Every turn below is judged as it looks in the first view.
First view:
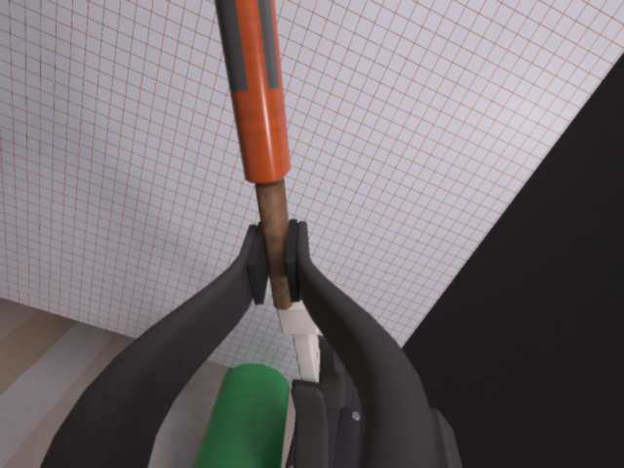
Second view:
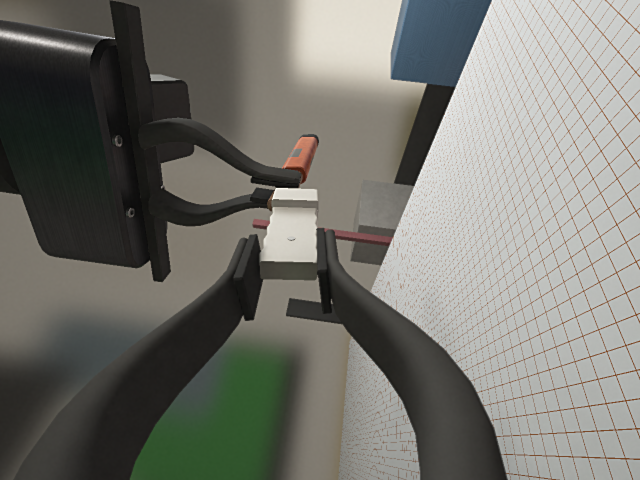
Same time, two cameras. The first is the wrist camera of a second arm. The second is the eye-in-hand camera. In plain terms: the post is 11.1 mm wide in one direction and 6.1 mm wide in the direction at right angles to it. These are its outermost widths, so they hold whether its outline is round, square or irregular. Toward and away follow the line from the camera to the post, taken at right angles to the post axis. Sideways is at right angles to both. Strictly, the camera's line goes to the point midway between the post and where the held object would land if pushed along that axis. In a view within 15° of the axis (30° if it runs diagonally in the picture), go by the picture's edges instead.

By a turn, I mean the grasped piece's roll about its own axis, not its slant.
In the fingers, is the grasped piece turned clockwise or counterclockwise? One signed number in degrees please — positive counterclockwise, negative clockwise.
+8.2
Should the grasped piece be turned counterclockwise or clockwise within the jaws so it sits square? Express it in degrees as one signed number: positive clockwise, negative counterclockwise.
+8.2
